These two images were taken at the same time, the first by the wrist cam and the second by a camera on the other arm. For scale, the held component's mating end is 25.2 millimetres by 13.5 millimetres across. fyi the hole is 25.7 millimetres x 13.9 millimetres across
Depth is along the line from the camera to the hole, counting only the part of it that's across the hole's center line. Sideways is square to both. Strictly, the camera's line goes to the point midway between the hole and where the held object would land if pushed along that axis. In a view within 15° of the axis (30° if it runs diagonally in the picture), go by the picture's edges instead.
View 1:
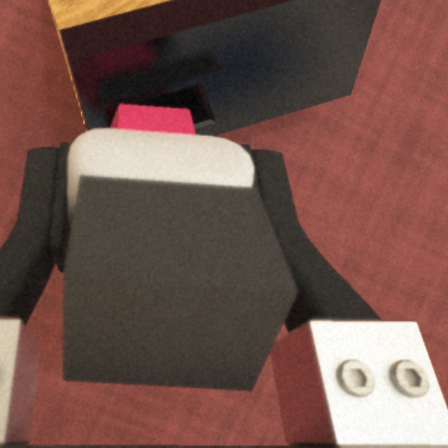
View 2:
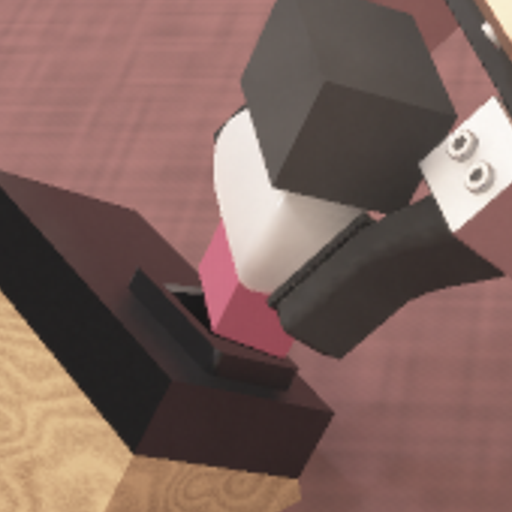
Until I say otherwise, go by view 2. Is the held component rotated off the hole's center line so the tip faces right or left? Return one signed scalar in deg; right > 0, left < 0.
1
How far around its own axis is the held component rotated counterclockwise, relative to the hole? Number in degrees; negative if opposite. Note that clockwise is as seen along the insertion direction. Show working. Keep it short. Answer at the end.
Across its tip, its midline runs from (206, 302) to (269, 313)
Matched to the hole, that would run from (208, 307) to (266, 308)
So it's rolled about 14° clockwise
Final answer: -14
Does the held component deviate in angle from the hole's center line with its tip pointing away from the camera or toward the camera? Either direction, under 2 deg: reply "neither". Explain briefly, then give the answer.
If it were straight, the held component would be seen about 74° from end-on
It's seen about 54° from end-on
Its back end leans 74 - 54 = 20° toward the camera, so its tip points away from the camera
Final answer: away
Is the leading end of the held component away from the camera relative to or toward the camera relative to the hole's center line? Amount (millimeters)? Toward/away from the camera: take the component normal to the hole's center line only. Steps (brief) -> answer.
View 2: tip at (238, 308), hole at (218, 316)
View 1: tip at (151, 128), hole at (168, 115)
Let g be the gap along the axis, d the offset away from view 2's camera, and s the offset to the right in view 2
s ≈ 2.5 mm
In view 2 it looks 3.1 mm out along the axis: 0.96 g + 0.29 d = 3.1
In view 1 it looks -5.4 mm across the axis (right is positive): 0.52 d - 0.85 s = -5.4
Solving: g = 5.1 mm, d = -6.3 mm
Final answer: toward, 6.3 mm
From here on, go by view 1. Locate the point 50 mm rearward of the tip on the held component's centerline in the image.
(164, 285)
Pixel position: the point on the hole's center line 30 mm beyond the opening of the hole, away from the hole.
(213, 198)
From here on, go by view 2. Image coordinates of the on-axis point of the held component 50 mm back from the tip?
(347, 92)
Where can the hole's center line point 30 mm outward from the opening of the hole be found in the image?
(289, 180)
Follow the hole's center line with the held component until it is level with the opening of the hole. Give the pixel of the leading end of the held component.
(225, 331)
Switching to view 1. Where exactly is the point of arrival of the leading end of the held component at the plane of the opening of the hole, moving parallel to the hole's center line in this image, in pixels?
(145, 116)
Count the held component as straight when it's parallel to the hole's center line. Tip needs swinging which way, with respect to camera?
Toward the camera.
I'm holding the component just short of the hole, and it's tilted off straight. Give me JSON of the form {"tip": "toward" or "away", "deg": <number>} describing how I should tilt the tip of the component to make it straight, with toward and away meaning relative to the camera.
{"tip": "toward", "deg": 17}
